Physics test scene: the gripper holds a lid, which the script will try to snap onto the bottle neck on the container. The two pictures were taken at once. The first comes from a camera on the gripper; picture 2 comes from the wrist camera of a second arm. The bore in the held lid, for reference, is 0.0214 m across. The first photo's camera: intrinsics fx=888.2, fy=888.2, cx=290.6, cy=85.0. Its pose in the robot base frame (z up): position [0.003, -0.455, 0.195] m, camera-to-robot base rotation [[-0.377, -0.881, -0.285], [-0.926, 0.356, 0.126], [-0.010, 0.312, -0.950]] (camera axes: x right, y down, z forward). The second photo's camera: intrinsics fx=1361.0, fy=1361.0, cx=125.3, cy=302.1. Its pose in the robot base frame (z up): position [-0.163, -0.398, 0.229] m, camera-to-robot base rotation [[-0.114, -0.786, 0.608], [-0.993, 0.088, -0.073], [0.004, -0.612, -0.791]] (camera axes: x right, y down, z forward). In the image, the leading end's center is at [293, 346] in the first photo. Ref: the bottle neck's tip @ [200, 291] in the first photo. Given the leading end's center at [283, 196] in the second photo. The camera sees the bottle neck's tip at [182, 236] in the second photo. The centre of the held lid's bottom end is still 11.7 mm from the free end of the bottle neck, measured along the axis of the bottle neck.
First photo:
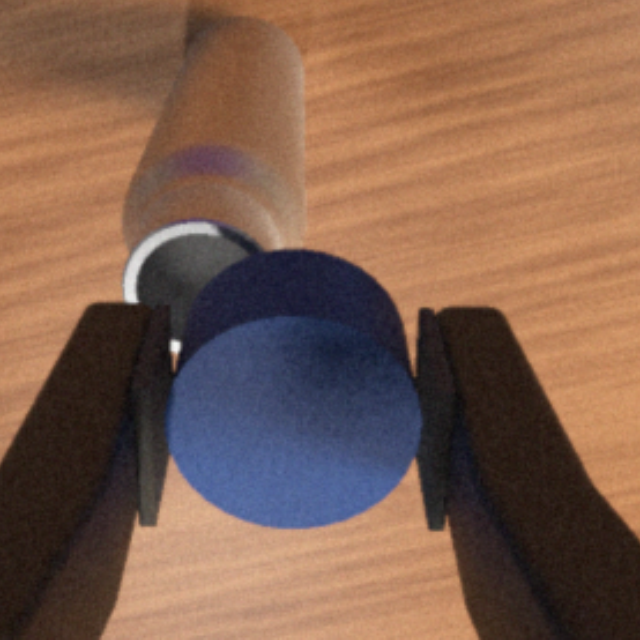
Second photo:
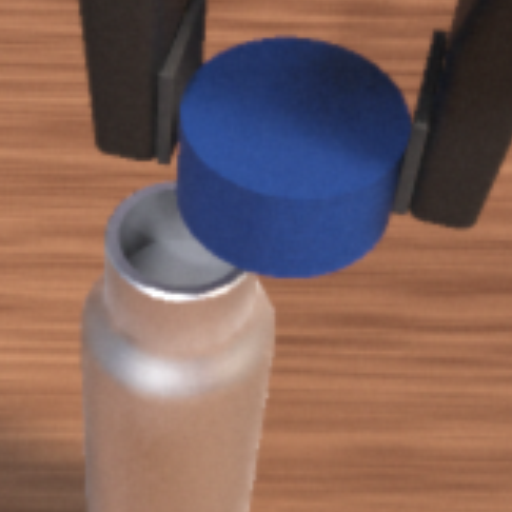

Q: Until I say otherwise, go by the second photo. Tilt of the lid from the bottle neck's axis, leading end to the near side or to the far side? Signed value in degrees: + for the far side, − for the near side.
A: 0.0

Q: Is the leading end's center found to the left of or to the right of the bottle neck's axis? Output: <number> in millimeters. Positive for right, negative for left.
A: 12

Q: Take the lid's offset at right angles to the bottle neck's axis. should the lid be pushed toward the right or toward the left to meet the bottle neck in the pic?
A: toward the left

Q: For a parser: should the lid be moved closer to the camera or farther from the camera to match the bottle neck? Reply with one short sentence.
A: It should be moved farther from the camera.

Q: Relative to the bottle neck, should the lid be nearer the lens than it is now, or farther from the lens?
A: Farther
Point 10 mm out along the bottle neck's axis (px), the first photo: [191, 335]
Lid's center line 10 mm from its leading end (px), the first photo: [293, 402]
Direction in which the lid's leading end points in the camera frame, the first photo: [0.01, -0.31, 0.95]
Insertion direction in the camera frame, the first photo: [0.01, -0.31, 0.95]
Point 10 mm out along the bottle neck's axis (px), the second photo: [185, 184]
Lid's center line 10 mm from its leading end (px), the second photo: [291, 138]
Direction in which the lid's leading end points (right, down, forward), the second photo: [0.00, 0.61, 0.79]
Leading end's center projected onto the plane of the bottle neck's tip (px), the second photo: [274, 257]
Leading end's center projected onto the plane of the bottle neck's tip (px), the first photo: [294, 293]

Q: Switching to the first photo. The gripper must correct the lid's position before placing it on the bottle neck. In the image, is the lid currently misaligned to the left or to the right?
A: To the right
